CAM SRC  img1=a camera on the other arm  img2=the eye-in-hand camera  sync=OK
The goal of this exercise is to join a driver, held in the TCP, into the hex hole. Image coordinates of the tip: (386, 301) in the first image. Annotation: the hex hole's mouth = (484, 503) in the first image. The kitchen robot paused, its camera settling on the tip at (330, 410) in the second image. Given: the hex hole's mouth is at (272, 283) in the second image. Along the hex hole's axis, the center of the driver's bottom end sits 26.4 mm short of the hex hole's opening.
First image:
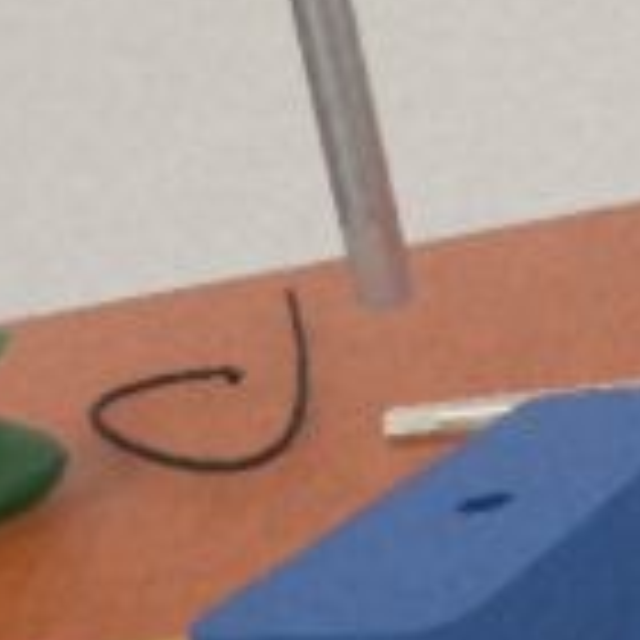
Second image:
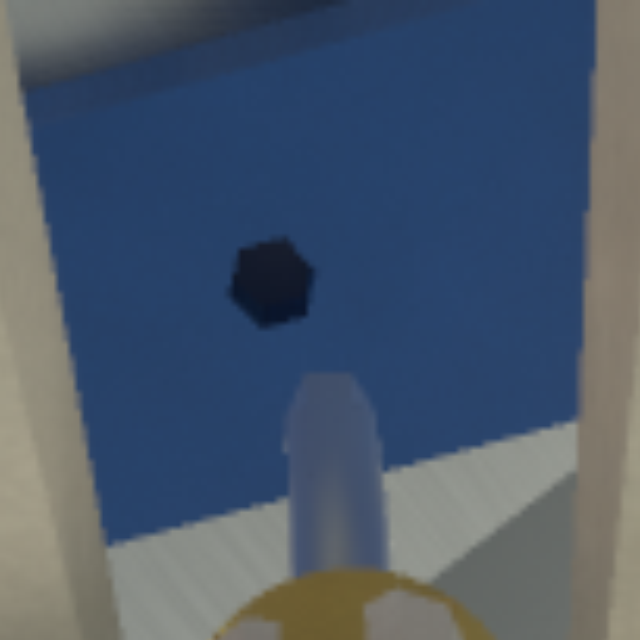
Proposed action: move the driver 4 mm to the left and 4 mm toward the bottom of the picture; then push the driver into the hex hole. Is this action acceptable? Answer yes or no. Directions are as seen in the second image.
No. That move goes the wrong way. Twist the driver 11.6° anticlockwise, as seen from its tail end. Shift the driver 4 mm to the left and 4 mm toward the top of the picture. Then slide it straight in.
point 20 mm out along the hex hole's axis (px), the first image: (450, 343)
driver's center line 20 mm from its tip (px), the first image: (350, 134)
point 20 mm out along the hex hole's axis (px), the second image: (273, 336)
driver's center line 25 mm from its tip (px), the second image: (336, 495)
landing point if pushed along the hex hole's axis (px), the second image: (324, 336)
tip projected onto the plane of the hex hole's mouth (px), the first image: (433, 514)
